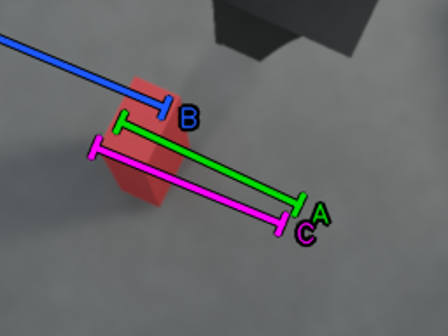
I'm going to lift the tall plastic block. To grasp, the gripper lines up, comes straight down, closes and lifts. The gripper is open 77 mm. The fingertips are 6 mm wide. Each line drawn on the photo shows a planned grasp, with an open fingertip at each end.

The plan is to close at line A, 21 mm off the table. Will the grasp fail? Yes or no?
No
